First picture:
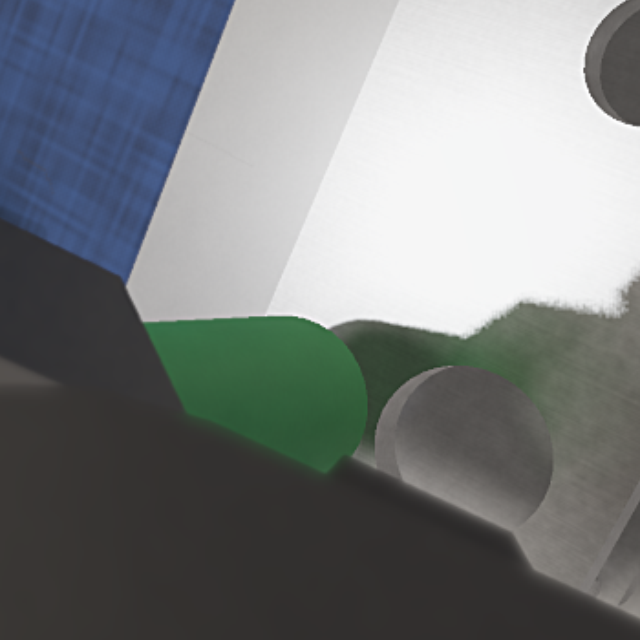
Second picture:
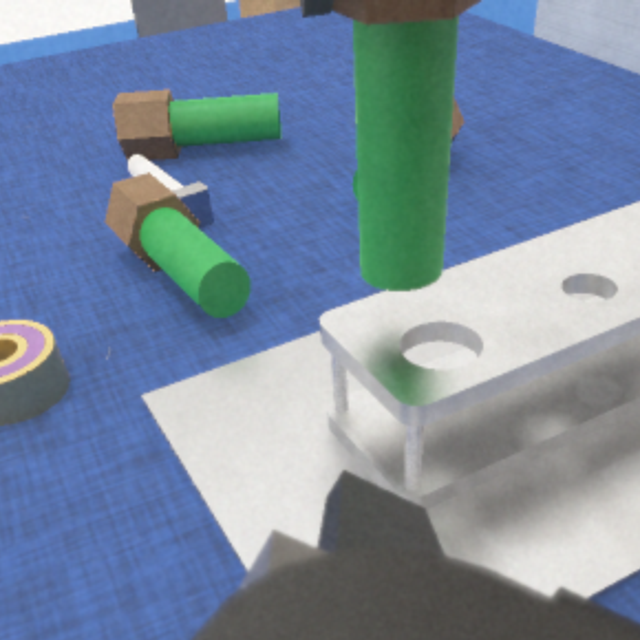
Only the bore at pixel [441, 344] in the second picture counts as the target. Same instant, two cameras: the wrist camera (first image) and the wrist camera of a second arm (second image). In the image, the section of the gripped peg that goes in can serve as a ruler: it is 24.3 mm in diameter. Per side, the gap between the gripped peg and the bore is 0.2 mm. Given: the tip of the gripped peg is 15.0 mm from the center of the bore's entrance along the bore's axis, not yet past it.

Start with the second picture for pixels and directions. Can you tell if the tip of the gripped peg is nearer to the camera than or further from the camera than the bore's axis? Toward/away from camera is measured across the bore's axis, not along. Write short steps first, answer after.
The second picture: leading end at [401, 269], bore at [441, 344]
The first picture: leading end at [284, 401], bore at [459, 453]
Let g be the gap along the axis, d the offset away from the second picture's camera, and s the offset to the right in the second picture
s ≈ -12.5 mm
In the second picture it looks 21.0 mm out along the axis: 0.83 g + 0.56 d + 0.02 s = 21.0
In the first picture it looks -13.3 mm across the axis (down is positive): -0.98 d - 0.18 s = -13.3
Solving: g = 14.9 mm, d = 15.9 mm
Answer: Further
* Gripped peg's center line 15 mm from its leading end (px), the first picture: [229, 409]
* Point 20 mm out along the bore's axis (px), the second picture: [445, 281]
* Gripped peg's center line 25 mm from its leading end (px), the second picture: [402, 182]
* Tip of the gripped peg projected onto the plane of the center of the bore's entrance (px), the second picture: [400, 315]
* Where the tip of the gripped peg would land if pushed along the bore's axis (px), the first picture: [332, 394]
